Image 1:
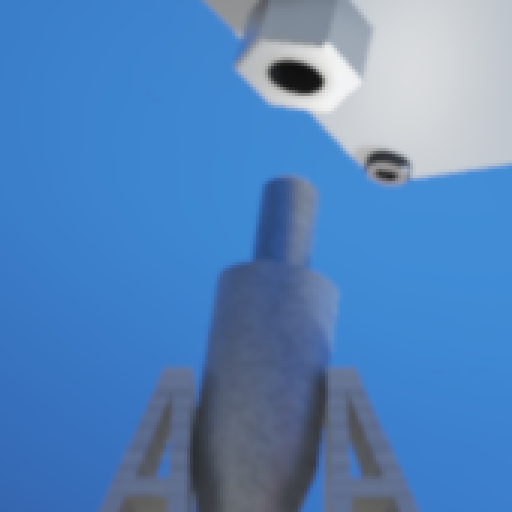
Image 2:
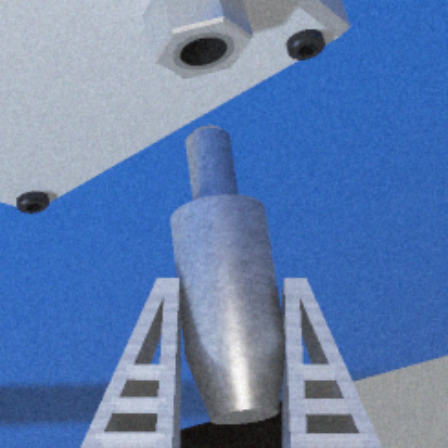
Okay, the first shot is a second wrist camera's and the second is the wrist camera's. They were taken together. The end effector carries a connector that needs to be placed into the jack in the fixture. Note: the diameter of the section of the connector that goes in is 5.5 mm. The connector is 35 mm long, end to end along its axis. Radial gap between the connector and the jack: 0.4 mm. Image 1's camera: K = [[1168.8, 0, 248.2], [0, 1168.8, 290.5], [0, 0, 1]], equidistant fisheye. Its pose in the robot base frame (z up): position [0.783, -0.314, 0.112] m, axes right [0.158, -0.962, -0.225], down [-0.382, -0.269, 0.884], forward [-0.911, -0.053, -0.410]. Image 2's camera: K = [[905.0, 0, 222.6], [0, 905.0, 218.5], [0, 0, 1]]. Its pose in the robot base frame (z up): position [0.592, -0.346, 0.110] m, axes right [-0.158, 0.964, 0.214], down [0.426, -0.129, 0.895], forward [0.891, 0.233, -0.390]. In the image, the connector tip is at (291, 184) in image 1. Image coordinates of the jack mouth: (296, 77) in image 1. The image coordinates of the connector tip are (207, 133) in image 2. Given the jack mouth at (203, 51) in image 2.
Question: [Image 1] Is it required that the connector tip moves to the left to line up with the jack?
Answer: Yes

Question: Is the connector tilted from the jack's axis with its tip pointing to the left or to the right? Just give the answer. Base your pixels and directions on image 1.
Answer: Left

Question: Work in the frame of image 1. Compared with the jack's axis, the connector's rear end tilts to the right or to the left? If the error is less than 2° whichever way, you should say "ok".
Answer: Right
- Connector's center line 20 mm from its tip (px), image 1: (264, 380)
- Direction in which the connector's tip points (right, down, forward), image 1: [0.13, -0.90, 0.41]
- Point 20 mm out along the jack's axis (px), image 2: (238, 189)
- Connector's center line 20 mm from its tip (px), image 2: (227, 287)
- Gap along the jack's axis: 12.0 mm
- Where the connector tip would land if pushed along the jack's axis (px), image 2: (187, 52)
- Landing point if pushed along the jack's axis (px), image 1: (316, 84)

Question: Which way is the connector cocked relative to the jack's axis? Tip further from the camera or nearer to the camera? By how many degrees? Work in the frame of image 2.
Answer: Further, 1°

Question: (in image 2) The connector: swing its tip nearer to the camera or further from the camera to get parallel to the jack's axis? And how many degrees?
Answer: Nearer, 1°
